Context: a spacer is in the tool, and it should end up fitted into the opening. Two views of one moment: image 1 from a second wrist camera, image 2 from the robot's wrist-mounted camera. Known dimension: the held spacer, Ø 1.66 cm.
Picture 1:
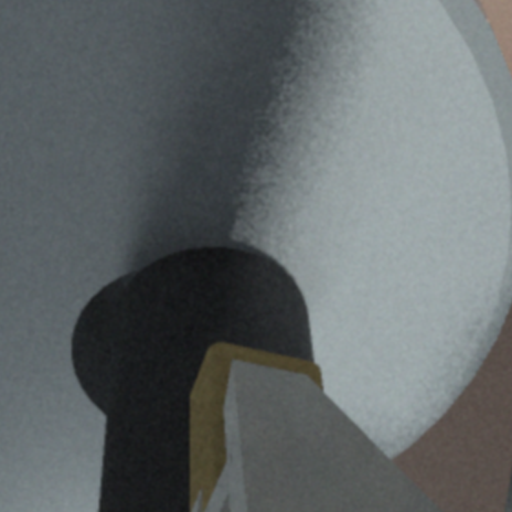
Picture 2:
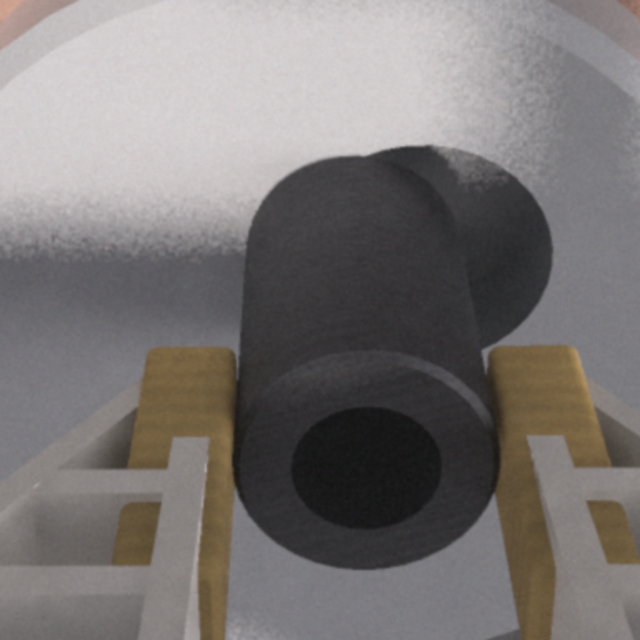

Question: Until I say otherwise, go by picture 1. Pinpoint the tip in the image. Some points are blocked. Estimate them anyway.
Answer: (211, 324)
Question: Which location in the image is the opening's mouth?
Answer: (183, 359)
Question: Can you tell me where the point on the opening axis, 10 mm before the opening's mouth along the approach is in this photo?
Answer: (174, 434)
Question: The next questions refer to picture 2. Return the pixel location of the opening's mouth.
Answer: (421, 258)
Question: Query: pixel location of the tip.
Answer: (353, 252)
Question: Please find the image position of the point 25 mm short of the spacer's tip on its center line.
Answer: (364, 440)
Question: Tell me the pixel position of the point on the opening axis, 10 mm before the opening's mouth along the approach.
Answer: (422, 334)
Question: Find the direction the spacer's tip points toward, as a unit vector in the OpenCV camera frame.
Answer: [0.01, -0.45, 0.89]
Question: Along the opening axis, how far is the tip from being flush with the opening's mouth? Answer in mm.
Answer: 1.0 mm
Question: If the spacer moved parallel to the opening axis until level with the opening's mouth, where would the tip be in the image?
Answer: (353, 245)
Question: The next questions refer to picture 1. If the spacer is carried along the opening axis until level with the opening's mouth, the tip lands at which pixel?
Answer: (211, 317)
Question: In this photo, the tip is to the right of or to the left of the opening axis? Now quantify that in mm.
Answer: right, 2.0 mm
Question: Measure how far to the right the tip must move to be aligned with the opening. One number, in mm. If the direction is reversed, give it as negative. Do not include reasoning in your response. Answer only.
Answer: -2.0
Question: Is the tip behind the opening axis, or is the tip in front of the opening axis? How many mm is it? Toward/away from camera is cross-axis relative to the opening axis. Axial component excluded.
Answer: in front, 5.0 mm
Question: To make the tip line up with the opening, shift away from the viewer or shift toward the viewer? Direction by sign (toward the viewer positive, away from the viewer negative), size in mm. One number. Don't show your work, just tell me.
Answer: -5.0
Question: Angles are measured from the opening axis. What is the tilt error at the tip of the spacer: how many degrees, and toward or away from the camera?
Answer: 4° toward the camera
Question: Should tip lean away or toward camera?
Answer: away
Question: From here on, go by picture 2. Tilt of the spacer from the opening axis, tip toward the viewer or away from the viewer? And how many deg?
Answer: away, 5°
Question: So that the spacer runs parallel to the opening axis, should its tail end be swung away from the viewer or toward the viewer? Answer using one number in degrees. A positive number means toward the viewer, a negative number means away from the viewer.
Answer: -5
